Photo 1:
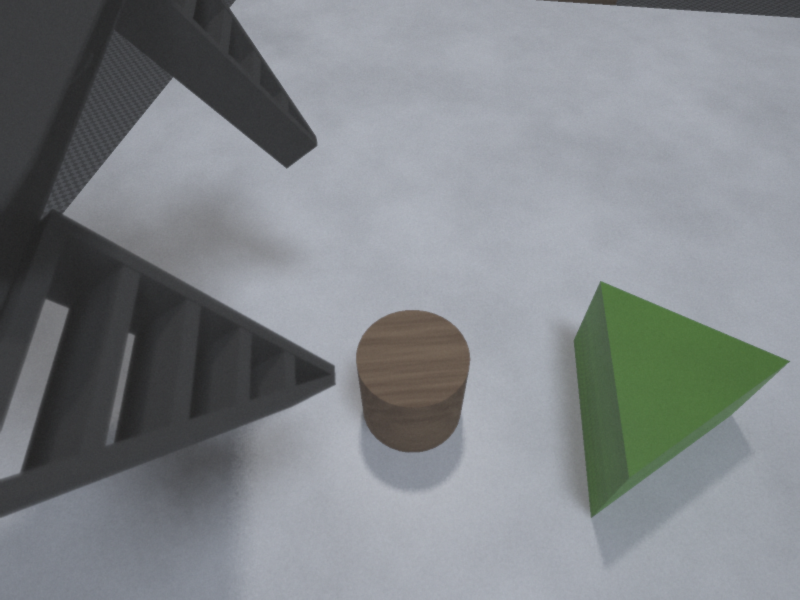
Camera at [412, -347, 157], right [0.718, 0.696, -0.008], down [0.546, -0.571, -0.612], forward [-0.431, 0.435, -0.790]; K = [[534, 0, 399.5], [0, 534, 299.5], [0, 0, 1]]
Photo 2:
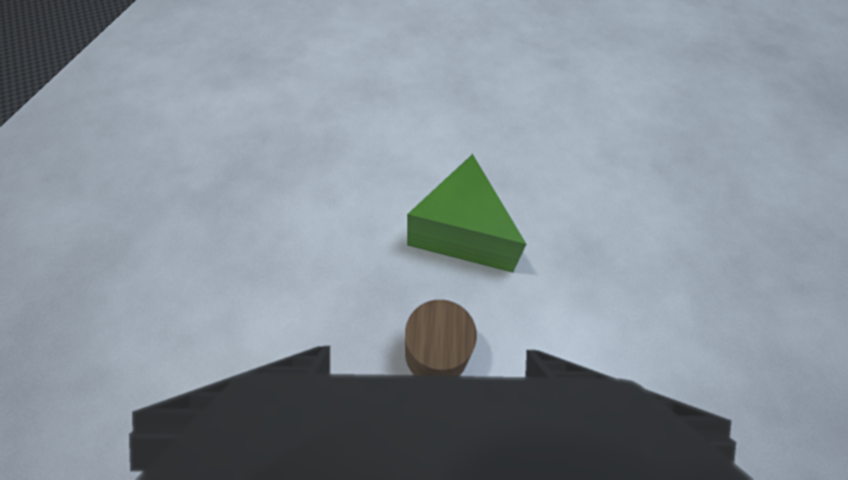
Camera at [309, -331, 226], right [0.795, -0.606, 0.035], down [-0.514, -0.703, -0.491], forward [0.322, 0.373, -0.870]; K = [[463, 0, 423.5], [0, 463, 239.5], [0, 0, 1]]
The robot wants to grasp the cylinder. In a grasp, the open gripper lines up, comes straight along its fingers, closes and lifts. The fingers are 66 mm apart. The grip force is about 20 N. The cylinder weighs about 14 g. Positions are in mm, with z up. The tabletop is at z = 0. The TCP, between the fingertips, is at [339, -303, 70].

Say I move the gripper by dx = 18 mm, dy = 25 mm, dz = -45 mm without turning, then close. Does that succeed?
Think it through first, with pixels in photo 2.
Open fingertips: [348, 320] and [493, 323]
Their height above the table: 25 mm
Way in: clear.
The fingers overlap it by 11 mm from their tips.
Width at the pads: 31 mm
Once gripped, the pads press on it head-on.
Weight: about 14 g
Center of mass: [438, 343]
The pads can hold that.
Answer: Yes

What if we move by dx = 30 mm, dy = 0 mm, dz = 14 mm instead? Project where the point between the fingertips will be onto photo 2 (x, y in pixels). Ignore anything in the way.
[500, 298]

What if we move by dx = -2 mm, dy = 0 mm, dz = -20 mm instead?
[422, 380]
